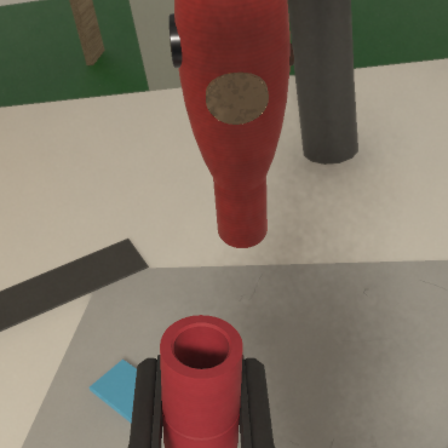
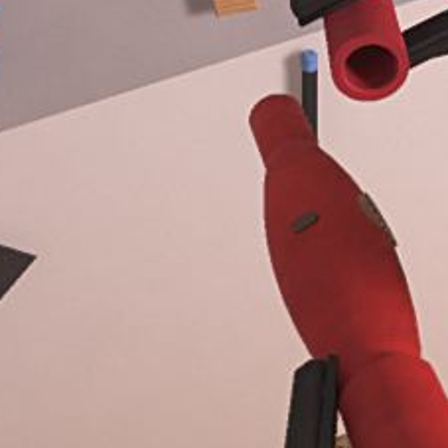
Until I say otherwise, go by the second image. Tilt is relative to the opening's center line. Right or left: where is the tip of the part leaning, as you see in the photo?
left
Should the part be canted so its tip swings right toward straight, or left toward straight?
Right
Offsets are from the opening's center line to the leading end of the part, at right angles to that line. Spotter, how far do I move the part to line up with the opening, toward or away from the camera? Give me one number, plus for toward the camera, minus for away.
-1 mm
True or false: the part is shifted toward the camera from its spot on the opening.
True
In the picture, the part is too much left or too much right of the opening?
Too much left
